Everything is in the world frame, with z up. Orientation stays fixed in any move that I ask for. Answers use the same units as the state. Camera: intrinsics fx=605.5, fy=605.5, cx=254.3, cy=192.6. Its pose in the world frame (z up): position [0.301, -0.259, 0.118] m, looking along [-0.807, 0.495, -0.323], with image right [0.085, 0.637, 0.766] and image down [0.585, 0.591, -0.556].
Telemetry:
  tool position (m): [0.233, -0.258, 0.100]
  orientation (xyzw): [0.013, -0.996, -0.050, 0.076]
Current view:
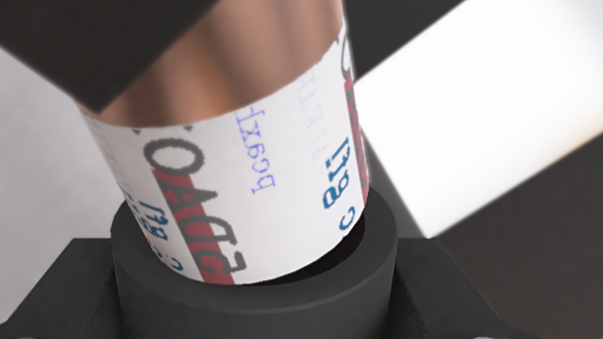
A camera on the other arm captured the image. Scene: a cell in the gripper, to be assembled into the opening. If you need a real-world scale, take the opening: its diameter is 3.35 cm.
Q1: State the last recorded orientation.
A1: [0.013, -0.996, -0.050, 0.076]
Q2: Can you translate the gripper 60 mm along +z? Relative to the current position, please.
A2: [0.000, 0.000, 0.060]
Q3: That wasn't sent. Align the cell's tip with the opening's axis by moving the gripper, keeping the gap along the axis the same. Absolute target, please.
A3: [0.231, -0.258, 0.100]
